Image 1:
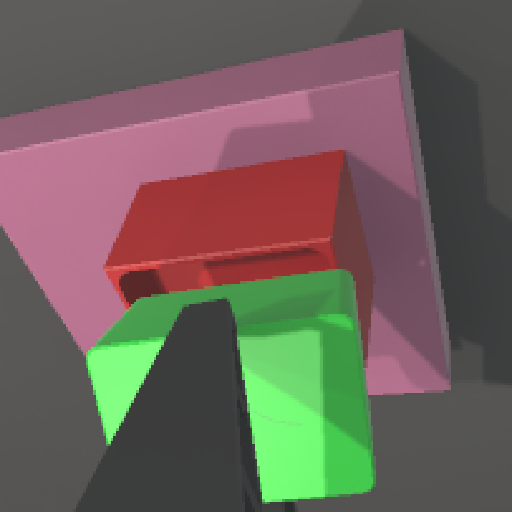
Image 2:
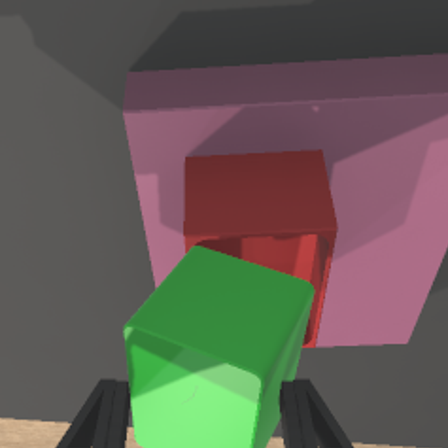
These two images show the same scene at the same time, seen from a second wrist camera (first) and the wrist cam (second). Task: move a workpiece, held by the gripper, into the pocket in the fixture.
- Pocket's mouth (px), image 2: [257, 299]
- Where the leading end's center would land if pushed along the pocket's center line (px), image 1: [264, 301]
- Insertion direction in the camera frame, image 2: [-0.01, -0.83, 0.55]
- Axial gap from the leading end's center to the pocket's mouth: 14 mm
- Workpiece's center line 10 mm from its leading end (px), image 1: [245, 380]
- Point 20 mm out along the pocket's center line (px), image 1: [217, 404]
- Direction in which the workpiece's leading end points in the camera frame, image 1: [0.12, -0.35, 0.93]
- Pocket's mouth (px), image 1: [238, 320]
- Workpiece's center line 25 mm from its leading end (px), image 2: [190, 413]
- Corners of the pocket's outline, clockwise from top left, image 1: [111, 274], [325, 245], [358, 365], [169, 379]
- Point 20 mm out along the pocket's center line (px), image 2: [263, 370]
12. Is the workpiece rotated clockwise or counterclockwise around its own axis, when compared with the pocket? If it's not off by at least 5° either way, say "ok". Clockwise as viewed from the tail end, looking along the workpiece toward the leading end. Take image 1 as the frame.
ok
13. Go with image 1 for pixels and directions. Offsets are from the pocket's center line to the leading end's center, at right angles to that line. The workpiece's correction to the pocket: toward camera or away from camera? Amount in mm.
Away from camera, 6 mm.
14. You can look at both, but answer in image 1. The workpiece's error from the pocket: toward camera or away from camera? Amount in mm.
Toward camera, 6 mm.
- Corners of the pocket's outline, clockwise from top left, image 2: [190, 240], [331, 233], [311, 345], [201, 350]
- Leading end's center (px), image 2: [243, 330]
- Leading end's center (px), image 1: [252, 358]
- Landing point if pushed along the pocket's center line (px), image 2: [240, 281]
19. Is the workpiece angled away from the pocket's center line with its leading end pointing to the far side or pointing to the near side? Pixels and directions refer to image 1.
Far side
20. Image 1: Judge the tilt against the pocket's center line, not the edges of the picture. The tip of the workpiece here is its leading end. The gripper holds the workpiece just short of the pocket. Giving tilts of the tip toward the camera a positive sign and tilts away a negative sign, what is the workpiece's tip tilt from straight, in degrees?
-28°
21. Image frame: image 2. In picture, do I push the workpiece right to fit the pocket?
Yes
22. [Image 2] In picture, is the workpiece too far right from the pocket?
No
